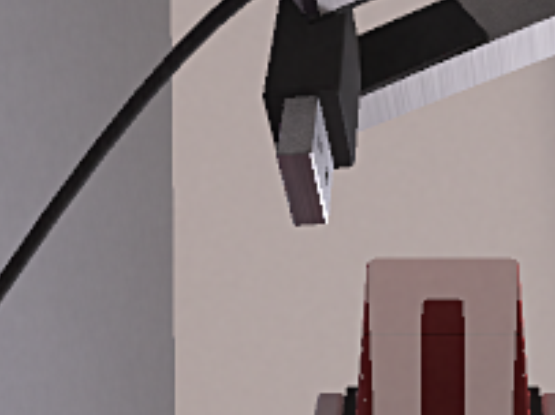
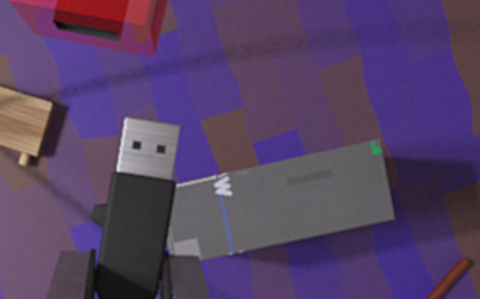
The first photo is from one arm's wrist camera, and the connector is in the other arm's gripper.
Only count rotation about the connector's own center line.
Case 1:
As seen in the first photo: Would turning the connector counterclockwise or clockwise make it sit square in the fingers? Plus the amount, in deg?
0°
